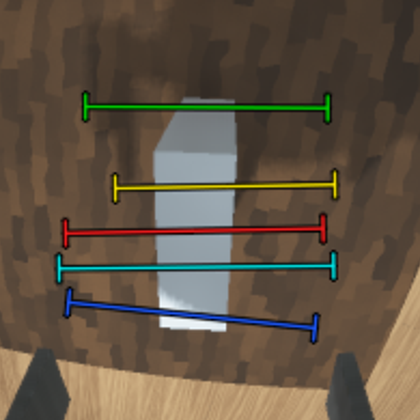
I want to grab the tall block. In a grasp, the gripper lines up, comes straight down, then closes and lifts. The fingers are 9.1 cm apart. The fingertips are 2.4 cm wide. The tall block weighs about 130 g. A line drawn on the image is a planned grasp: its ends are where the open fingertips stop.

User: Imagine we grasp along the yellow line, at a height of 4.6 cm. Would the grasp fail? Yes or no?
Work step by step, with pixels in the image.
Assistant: Open fingertips: [115, 188] and [334, 184]
Way in: clear.
The fingers overlap it by 4.0 cm from their tips.
Width at the pads: 2.9 cm
Once gripped, the pads press on it head-on.
Weight: about 130 g
Center of mass: [201, 198], 0.7 cm horizontally from the middle of where it's gripped
The pads can hold that.
Answer: No
